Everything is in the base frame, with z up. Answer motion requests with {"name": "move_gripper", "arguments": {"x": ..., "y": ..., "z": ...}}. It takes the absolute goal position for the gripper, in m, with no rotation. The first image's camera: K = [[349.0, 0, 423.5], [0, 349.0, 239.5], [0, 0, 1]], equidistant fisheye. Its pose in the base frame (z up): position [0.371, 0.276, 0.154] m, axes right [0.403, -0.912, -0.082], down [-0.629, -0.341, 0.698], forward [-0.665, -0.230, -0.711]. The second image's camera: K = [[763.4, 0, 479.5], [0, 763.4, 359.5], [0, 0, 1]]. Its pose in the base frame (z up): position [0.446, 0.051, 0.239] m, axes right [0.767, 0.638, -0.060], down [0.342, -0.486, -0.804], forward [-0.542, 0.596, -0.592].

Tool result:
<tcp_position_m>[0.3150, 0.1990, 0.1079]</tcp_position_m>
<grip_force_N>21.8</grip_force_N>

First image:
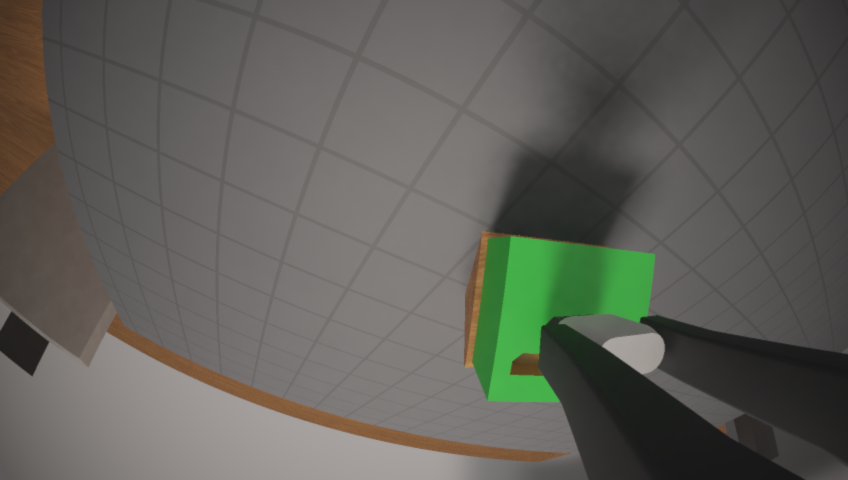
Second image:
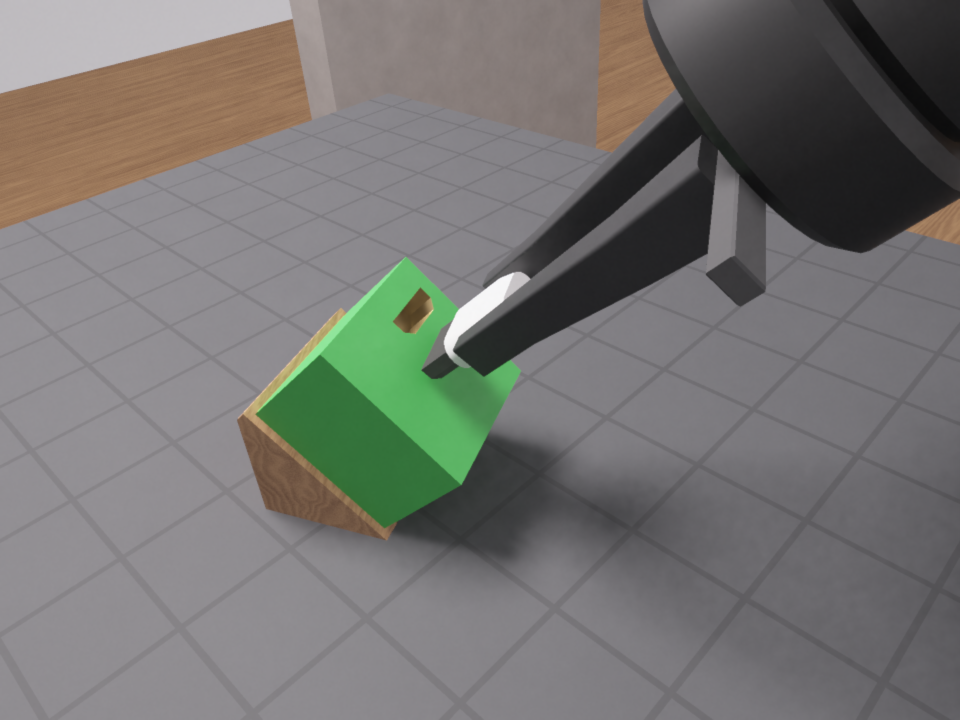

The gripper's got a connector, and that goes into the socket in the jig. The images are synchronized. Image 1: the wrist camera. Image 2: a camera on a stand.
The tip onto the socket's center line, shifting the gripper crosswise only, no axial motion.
{"name": "move_gripper", "arguments": {"x": 0.3022, "y": 0.2038, "z": 0.1185}}
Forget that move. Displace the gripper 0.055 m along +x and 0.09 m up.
{"name": "move_gripper", "arguments": {"x": 0.3700, "y": 0.1990, "z": 0.1979}}
